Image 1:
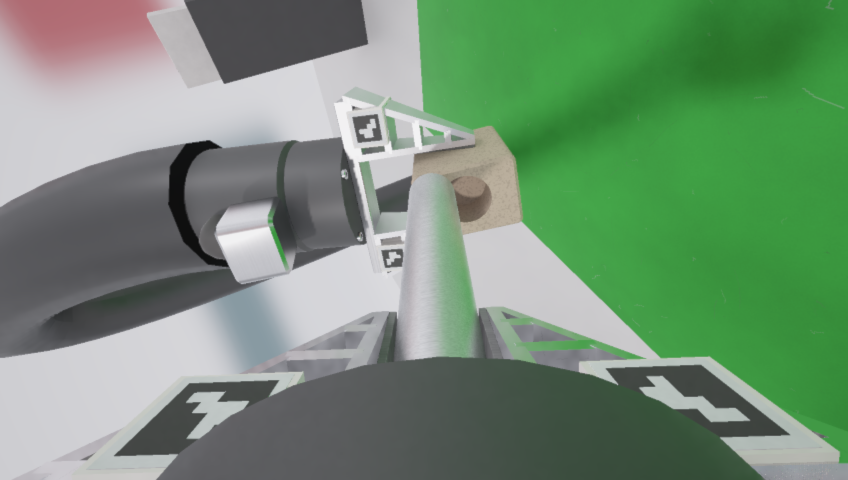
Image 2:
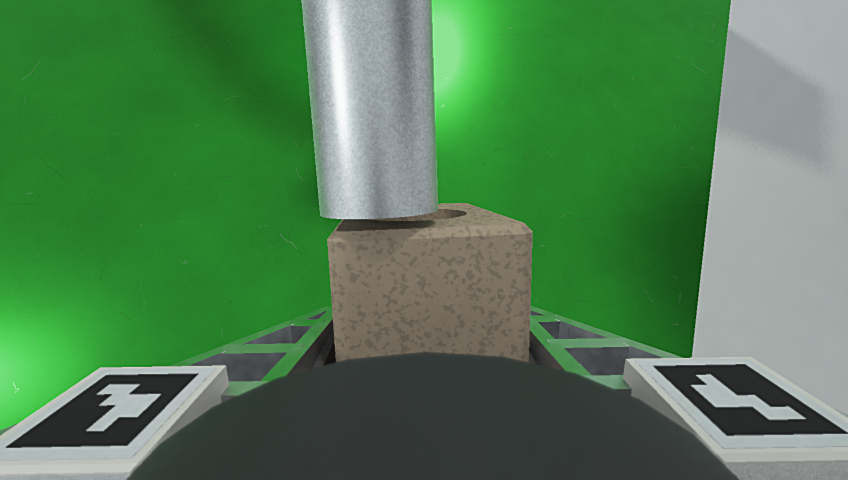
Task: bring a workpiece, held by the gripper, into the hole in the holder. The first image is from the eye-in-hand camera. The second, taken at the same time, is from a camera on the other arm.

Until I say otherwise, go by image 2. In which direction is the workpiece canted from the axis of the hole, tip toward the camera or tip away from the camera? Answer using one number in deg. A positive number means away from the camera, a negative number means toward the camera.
0
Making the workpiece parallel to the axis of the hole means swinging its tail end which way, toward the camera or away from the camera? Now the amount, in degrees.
0°
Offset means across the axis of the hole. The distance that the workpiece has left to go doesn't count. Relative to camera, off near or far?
Near
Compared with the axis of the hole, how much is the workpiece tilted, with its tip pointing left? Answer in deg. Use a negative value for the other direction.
-1
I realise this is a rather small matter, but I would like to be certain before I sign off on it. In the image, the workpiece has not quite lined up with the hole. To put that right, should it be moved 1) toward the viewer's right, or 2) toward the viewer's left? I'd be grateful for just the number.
1
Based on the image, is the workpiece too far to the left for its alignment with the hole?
Yes
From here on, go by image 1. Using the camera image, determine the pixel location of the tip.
[431, 194]
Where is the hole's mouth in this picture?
[466, 199]
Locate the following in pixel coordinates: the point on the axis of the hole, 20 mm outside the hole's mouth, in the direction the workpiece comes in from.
[471, 219]
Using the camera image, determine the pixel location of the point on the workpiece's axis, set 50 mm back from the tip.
[434, 252]
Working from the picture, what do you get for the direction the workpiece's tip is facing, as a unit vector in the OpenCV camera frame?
[0.00, -0.48, 0.87]
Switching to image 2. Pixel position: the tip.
[380, 211]
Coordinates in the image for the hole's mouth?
[413, 213]
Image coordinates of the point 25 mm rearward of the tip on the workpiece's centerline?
[371, 57]
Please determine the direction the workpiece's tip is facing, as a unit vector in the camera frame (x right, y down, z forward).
[0.04, 0.98, 0.18]
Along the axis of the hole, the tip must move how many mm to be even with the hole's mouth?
2.2 mm
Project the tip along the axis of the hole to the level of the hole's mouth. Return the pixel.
[380, 224]
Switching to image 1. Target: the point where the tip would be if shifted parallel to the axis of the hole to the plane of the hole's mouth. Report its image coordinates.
[431, 193]
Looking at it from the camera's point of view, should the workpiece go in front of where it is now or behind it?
behind
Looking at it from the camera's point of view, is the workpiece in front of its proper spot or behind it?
front
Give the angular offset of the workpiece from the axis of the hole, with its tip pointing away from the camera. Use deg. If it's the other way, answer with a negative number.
1
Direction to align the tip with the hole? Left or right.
Right
